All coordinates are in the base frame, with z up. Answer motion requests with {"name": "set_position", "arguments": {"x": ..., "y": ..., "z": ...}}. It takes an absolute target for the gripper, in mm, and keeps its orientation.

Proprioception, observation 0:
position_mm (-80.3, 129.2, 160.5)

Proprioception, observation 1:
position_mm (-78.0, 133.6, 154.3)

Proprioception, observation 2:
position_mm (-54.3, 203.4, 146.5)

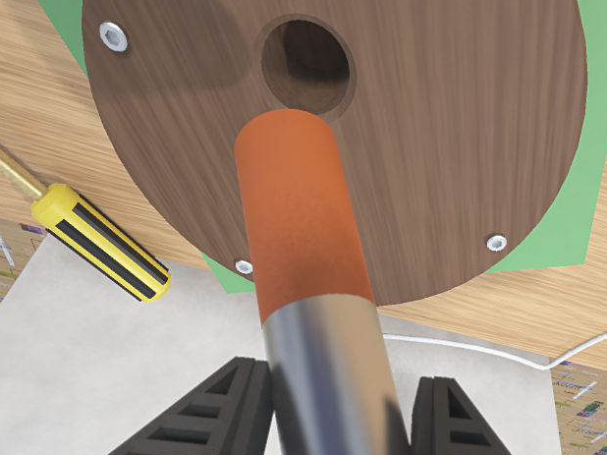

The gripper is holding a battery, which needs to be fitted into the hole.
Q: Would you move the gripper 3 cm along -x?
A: {"name": "set_position", "arguments": {"x": -84.3, "y": 203.4, "z": 146.5}}
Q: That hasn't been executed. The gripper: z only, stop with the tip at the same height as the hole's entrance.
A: {"name": "set_position", "arguments": {"x": -54.3, "y": 203.4, "z": 115.2}}
